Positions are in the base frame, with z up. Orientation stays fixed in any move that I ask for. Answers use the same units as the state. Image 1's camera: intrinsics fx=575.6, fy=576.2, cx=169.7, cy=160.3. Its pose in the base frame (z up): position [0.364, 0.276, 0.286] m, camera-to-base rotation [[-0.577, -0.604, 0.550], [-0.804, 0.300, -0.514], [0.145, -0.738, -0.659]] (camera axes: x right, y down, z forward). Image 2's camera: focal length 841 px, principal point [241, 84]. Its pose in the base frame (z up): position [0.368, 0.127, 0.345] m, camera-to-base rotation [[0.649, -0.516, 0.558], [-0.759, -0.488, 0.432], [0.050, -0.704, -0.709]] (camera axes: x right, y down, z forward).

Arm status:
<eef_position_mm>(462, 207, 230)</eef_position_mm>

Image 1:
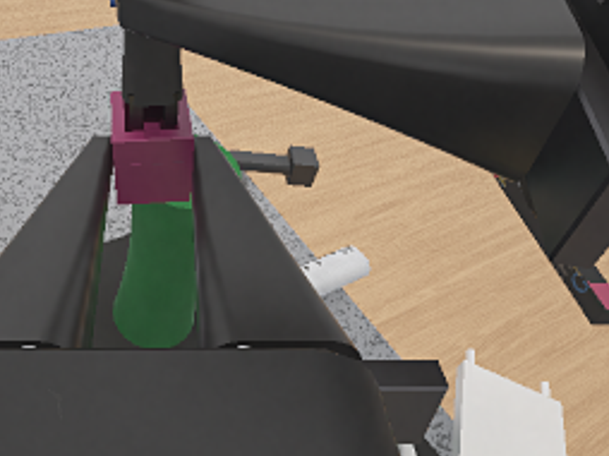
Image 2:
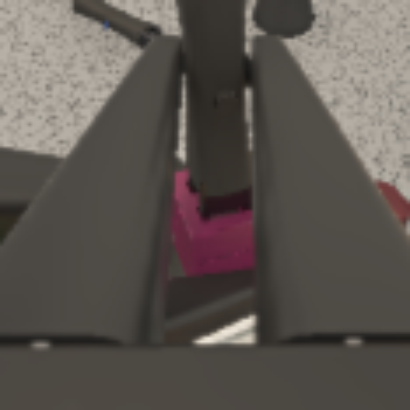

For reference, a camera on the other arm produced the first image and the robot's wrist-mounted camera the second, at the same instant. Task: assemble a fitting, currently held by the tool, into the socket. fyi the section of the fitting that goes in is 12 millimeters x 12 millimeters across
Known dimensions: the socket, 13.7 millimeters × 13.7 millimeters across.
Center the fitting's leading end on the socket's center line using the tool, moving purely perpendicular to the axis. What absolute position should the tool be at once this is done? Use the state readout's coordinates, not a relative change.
(463, 207, 230)
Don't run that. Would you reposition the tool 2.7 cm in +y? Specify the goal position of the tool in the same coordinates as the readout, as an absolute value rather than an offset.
(462, 234, 230)
